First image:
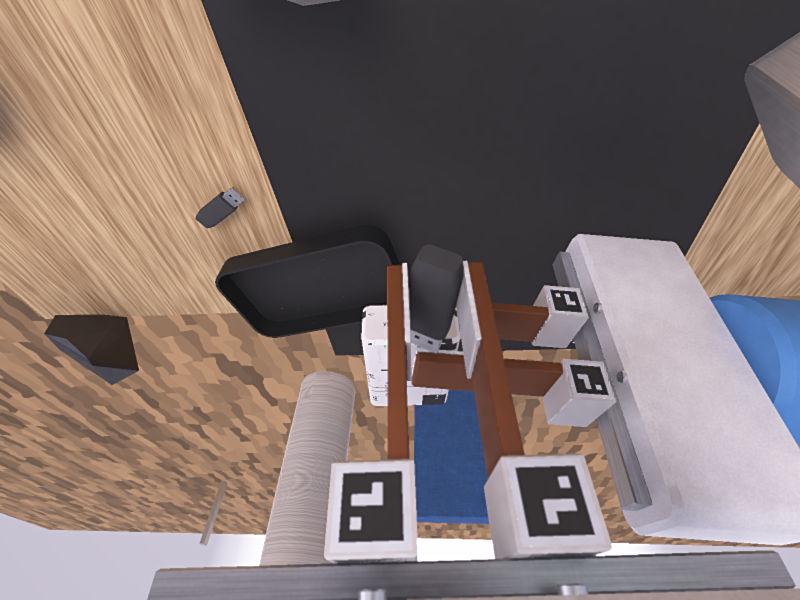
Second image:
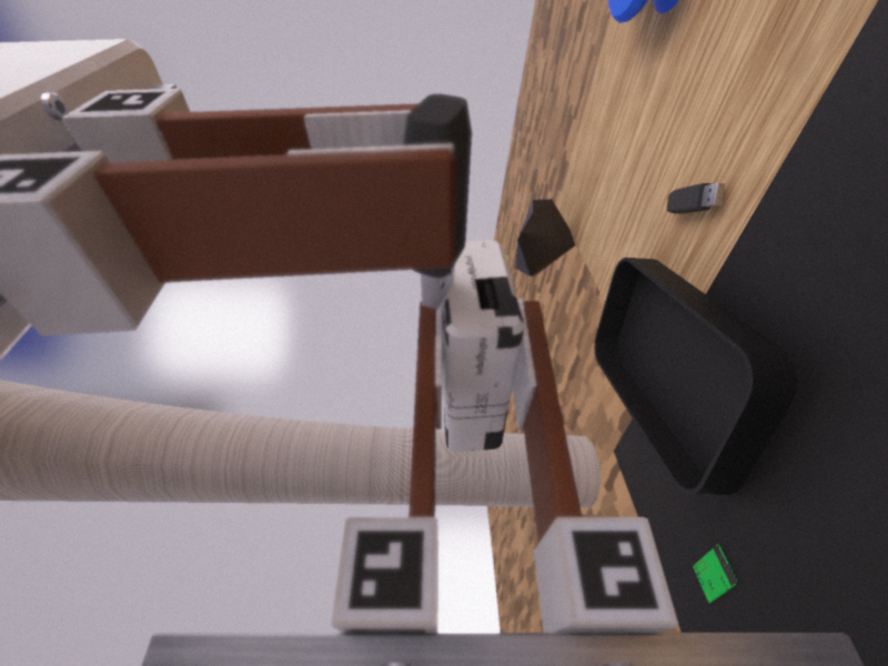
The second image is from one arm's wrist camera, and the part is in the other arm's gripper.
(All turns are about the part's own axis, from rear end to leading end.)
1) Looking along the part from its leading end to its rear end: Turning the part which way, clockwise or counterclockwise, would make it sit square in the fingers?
Clockwise
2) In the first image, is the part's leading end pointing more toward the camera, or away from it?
Away
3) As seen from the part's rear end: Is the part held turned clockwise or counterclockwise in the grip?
Clockwise
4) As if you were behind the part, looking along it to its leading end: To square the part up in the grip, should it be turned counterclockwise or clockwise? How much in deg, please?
Counterclockwise, 26 degrees
